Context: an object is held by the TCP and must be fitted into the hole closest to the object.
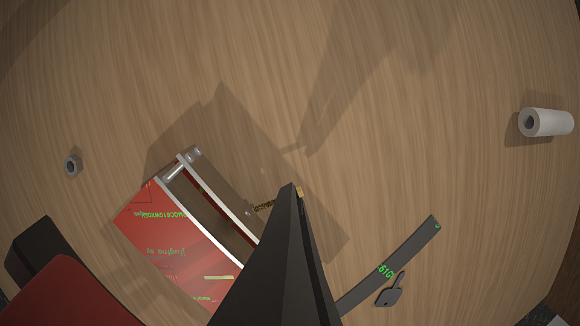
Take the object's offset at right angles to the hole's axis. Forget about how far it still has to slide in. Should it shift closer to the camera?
No

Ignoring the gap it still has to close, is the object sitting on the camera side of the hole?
Yes

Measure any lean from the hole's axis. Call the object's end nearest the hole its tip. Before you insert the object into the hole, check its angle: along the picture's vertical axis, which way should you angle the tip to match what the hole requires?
Down

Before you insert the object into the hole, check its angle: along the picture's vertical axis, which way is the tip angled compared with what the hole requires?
Up
